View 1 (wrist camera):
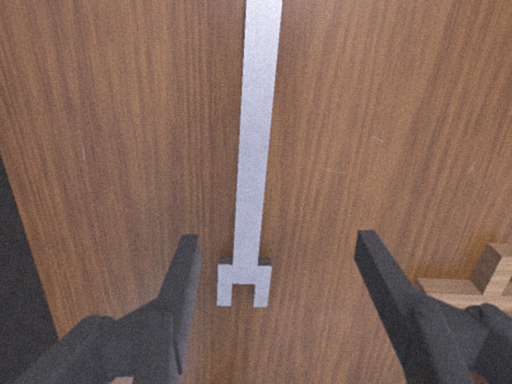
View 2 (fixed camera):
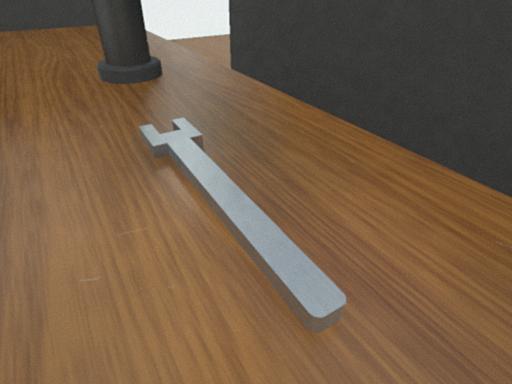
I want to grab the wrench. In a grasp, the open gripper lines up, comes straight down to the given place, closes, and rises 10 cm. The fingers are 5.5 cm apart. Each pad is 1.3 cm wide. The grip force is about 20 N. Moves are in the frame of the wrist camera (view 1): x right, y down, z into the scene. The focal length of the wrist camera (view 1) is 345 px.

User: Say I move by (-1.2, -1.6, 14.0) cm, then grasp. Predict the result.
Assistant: It's held firmly, and lifts cleanly.
